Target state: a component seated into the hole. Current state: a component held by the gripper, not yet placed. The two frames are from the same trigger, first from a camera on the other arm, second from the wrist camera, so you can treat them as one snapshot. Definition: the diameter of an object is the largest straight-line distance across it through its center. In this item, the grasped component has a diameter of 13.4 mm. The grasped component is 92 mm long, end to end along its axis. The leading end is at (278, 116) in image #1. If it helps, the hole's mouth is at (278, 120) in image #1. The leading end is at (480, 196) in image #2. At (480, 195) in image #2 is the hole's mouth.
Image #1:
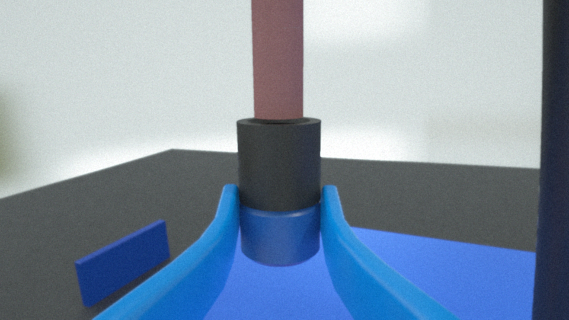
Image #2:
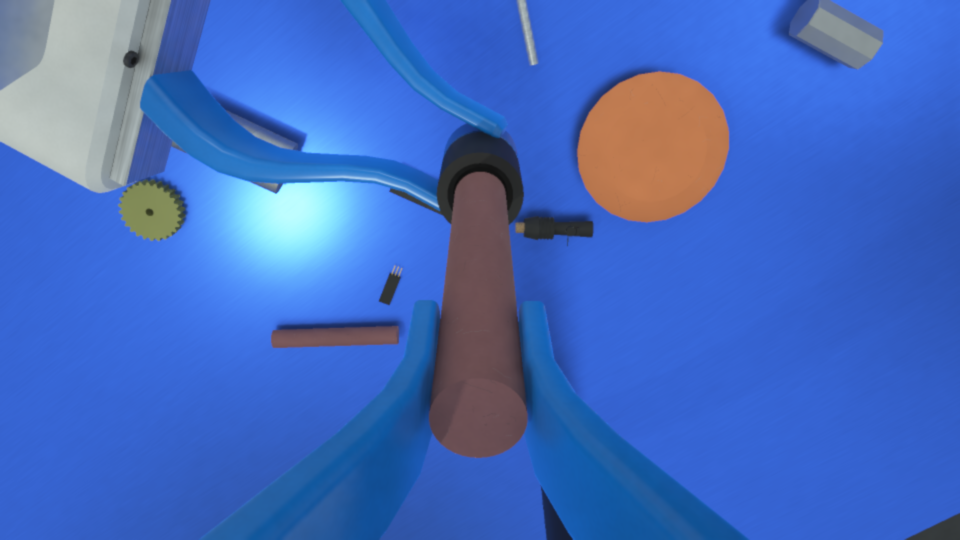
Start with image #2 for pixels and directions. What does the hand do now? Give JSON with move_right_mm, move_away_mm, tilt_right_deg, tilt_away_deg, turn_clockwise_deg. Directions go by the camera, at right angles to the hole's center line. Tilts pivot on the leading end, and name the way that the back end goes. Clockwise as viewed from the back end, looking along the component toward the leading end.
{"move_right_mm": 0.0, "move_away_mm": 0.0, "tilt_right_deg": 0, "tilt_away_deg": 0, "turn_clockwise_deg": 0}
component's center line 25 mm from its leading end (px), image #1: (277, 19)
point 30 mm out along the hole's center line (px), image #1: (277, 3)
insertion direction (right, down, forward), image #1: [0.01, 0.98, 0.21]
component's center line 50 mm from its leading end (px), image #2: (479, 281)
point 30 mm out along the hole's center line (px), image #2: (479, 239)
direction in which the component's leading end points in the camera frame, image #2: [0.00, -0.43, 0.90]
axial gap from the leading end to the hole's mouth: 1.0 mm
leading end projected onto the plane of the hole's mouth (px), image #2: (480, 195)
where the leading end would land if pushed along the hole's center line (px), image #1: (278, 120)
